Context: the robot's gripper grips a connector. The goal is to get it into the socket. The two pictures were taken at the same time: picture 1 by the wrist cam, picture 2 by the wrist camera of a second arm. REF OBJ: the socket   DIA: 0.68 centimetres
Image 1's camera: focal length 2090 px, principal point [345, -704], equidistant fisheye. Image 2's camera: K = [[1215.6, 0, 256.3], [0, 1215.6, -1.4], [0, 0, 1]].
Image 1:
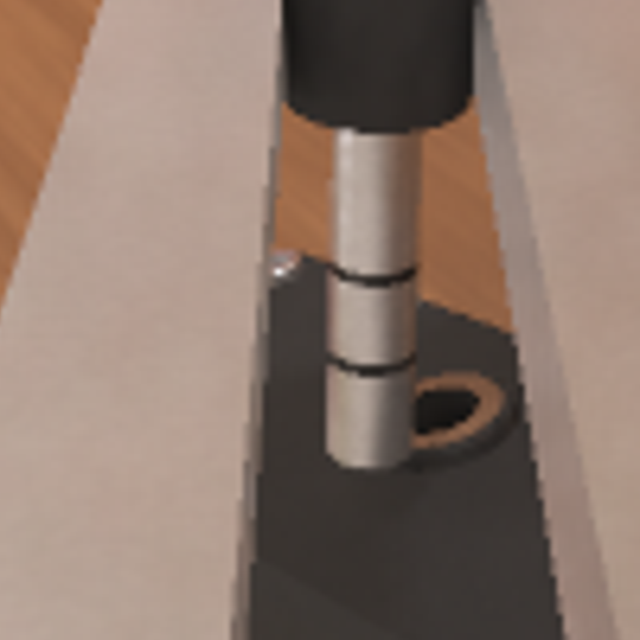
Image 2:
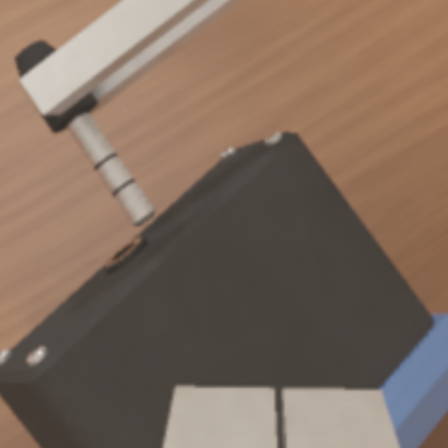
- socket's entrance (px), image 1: [438, 410]
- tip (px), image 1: [369, 457]
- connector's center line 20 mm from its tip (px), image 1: [375, 224]
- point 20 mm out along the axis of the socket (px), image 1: [375, 201]
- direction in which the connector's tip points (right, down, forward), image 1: [-0.02, 1.00, 0.00]
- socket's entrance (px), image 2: [123, 251]
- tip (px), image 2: [146, 221]
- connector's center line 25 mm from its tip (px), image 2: [87, 134]
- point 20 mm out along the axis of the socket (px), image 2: [73, 185]
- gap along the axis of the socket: 3.7 mm
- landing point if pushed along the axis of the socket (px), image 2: [155, 233]
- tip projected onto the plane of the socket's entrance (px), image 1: [381, 494]

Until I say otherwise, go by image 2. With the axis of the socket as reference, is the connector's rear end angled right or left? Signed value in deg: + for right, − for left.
3

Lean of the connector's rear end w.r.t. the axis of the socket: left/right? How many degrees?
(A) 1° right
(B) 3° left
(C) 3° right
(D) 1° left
C

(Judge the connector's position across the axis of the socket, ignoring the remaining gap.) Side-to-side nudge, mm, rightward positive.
-8.6 mm

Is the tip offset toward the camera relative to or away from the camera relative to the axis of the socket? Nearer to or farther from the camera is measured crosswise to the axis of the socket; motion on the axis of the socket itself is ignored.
toward

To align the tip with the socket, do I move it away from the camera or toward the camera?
away

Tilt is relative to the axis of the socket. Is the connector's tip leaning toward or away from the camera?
It's leaning toward the camera.

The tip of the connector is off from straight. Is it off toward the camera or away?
toward

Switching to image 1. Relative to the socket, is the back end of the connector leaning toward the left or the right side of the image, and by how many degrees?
Toward the right side, 15 degrees
